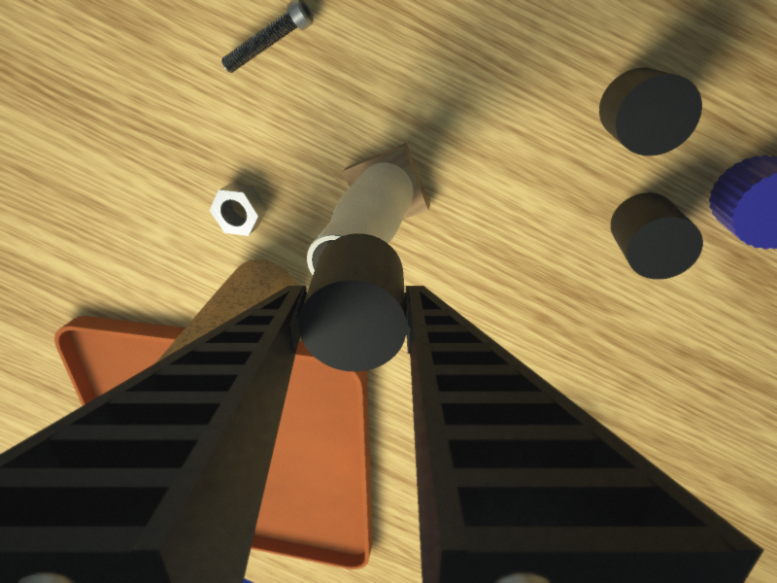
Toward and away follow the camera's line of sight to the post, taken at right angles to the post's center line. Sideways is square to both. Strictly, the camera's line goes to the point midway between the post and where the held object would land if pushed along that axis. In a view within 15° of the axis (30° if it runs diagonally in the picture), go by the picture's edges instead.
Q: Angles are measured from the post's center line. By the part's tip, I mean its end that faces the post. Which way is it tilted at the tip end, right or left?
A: left
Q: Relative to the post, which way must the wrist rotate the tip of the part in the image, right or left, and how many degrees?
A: Right, 8.9 degrees
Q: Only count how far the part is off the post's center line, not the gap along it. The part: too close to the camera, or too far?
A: Too close
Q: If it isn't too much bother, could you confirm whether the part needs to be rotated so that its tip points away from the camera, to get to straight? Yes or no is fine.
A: No
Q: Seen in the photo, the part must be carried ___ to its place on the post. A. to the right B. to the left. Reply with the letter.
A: B
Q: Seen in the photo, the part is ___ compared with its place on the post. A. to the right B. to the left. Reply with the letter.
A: A
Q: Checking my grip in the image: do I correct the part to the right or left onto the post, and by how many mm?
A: Left, 6.6 mm
